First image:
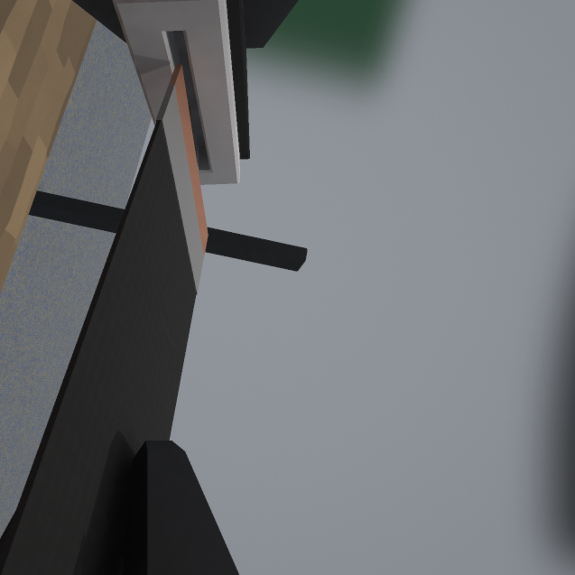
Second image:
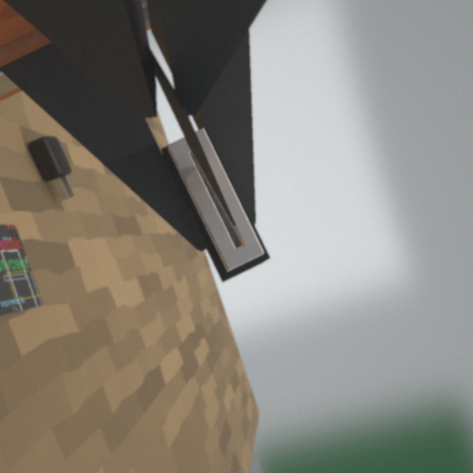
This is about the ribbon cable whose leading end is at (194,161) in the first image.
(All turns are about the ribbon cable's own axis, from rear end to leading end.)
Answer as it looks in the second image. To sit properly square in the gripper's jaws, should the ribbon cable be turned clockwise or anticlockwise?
Clockwise

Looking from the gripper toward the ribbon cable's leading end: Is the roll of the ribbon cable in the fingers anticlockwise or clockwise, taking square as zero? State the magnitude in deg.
23 deg anticlockwise

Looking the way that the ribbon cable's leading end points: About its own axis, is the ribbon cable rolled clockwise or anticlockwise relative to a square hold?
Anticlockwise

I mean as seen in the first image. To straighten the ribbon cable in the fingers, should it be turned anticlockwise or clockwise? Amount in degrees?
23 deg clockwise

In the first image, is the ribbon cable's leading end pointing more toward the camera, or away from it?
Away
